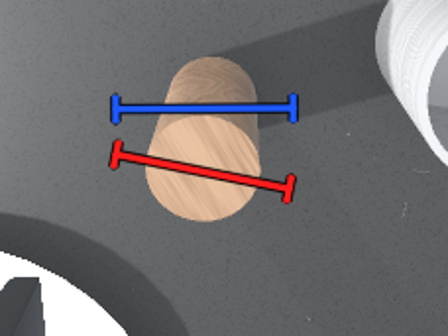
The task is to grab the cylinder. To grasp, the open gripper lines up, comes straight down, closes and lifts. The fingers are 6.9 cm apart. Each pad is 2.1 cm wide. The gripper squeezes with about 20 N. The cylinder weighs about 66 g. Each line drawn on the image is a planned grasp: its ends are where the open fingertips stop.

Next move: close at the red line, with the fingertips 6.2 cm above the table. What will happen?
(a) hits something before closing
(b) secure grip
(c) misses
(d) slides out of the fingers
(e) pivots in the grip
b
